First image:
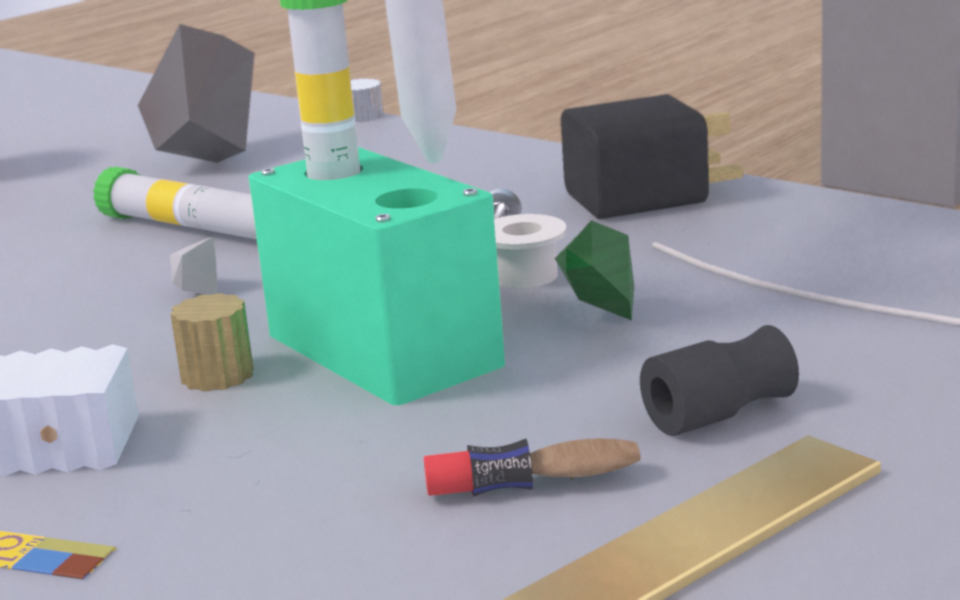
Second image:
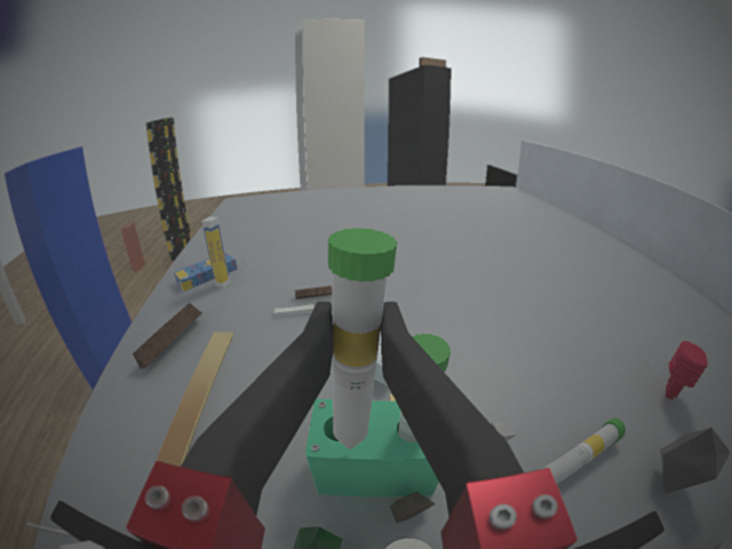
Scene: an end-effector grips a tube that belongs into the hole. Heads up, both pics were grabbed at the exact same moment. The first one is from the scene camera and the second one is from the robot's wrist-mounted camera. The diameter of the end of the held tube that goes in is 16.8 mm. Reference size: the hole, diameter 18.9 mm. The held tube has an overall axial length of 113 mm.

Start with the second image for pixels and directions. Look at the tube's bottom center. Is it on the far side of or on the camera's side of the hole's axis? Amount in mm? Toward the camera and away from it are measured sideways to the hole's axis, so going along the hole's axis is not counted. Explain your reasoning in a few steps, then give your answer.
The second image: bottom at (349, 445), hole at (339, 427)
The first image: bottom at (435, 161), hole at (406, 198)
Let g be the gap along the axis, d the offset away from the second image's camera, and s the offset to the right in the second image
s ≈ 4.4 mm
In the second image it looks -10.2 mm out along the axis: 0.56 g + 0.83 d - 0.02 s = -10.2
In the first image it looks 10.4 mm out along the axis: 0.95 g - 0.2 d + 0.23 s = 10.4
Solving: g = 6.4 mm, d = -16.5 mm
Answer: 16.5 mm to the camera's side

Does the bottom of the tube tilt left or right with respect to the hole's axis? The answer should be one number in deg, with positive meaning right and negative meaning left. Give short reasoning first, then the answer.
Bottom at (349, 445)
50 mm back along its center line: (353, 383)
If it were straight, that would be at (345, 384)
The difference has a component of 8.1 px right
At about 2.44 px/mm, that's 8.1 / 2.44 = 3.3 mm
Its back end leans asin(3.3 / 50) = 4° that way, so its bottom points left
Answer: -4
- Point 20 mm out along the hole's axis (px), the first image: (400, 133)
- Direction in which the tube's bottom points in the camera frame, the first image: [0.12, 0.94, 0.32]
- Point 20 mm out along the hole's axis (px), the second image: (337, 407)
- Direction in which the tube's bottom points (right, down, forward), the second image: [-0.07, 0.88, 0.47]
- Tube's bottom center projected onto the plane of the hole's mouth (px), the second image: (350, 451)
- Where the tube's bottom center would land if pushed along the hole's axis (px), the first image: (436, 181)

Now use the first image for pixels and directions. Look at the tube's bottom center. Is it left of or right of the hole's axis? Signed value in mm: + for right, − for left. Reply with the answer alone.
9.6

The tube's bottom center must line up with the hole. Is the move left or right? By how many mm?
9.6 mm left
